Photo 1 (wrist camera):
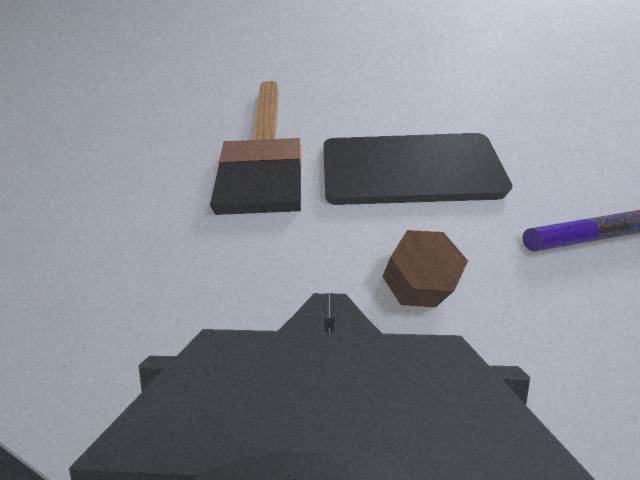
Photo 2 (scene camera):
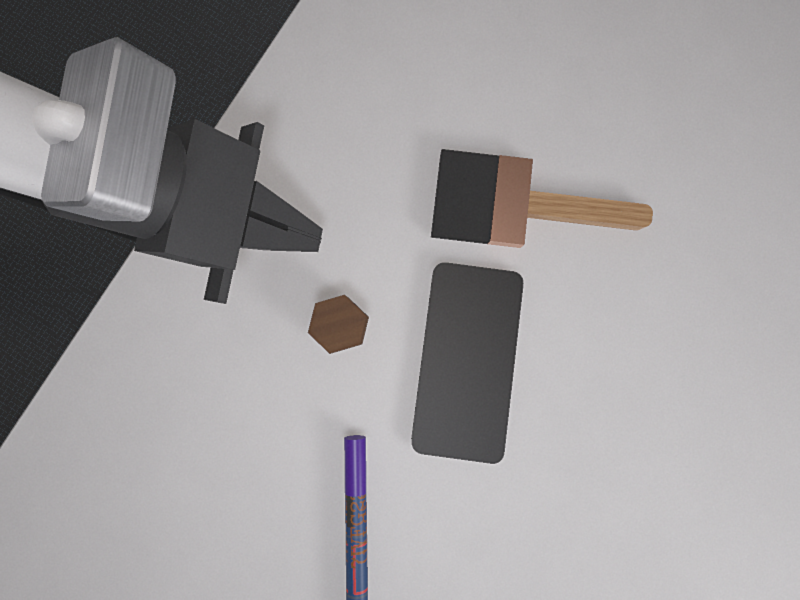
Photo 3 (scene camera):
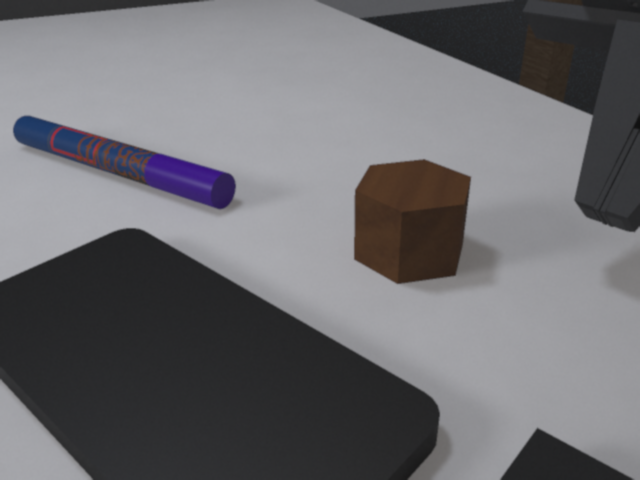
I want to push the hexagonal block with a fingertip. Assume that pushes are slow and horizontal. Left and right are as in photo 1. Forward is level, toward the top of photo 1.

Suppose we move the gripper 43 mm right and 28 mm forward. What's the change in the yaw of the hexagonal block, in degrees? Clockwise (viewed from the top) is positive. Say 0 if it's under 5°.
17
